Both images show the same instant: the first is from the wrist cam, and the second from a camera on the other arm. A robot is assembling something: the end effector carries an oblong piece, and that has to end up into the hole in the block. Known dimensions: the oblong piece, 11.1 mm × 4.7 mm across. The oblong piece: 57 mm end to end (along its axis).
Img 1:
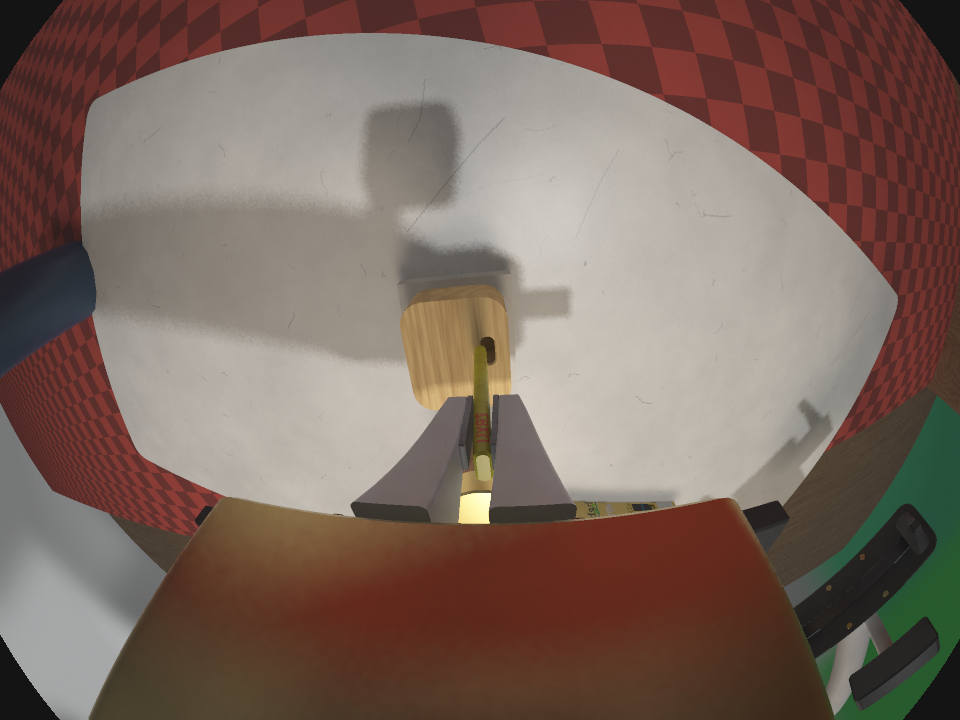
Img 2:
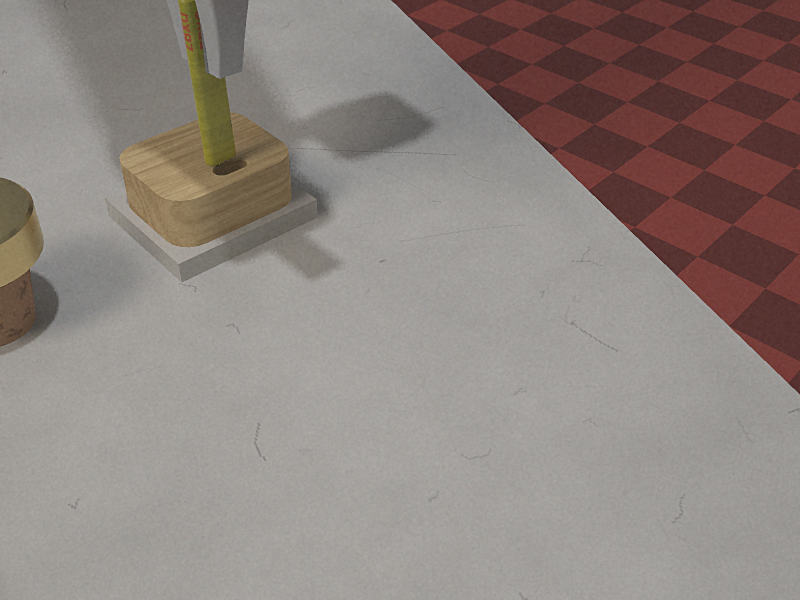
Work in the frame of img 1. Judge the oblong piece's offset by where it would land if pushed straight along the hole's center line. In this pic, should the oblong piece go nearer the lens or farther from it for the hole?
Nearer
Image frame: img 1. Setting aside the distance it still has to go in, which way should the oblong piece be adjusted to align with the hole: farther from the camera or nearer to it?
Nearer
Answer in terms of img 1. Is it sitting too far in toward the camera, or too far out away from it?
Too far out away from it
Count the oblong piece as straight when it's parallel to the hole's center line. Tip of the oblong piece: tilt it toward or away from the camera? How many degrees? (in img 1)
Away, 2°
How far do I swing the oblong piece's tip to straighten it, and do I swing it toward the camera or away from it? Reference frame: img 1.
2°, away from the camera
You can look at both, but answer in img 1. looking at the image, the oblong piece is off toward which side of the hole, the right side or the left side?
the left side
